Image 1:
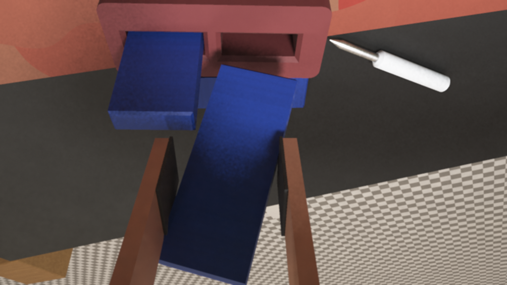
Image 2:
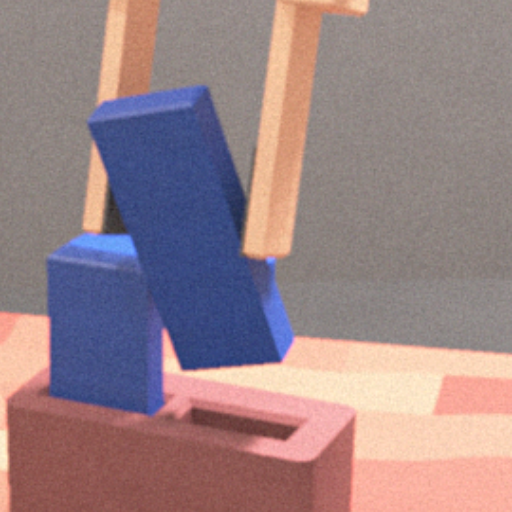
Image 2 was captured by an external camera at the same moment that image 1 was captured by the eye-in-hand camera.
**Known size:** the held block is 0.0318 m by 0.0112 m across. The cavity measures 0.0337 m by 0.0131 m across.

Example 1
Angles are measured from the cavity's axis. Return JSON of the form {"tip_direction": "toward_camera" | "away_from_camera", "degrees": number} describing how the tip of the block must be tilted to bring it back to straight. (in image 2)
{"tip_direction": "toward_camera", "degrees": 6.6}
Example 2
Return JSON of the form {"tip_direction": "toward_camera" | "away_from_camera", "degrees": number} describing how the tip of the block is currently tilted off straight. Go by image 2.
{"tip_direction": "away_from_camera", "degrees": 6.6}
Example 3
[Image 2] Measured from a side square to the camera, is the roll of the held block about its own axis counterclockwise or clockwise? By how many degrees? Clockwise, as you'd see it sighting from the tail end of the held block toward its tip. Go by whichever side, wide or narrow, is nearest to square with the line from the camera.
30.0° clockwise
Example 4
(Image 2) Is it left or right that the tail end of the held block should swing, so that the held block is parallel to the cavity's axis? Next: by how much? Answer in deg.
18.6° right
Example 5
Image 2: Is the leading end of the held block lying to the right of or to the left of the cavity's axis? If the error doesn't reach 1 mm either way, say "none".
none
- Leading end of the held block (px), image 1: (259, 77)
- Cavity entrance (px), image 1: (258, 48)
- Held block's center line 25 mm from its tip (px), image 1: (243, 130)
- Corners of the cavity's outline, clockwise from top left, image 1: (220, 35), (298, 37), (294, 59), (221, 58)
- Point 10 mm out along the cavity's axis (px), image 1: (259, 63)
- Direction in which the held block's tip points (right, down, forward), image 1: [0.26, -0.89, 0.37]
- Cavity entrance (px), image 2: (236, 418)
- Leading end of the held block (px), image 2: (238, 359)
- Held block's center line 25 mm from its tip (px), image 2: (211, 283)
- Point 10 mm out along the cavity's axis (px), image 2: (237, 386)
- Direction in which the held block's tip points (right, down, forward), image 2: [0.34, 0.79, 0.51]
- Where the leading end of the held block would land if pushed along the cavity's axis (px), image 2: (237, 418)
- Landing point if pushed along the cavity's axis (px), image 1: (258, 47)
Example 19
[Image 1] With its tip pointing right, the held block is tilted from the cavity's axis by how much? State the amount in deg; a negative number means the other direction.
15.4
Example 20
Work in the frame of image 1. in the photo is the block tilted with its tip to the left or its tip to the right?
right
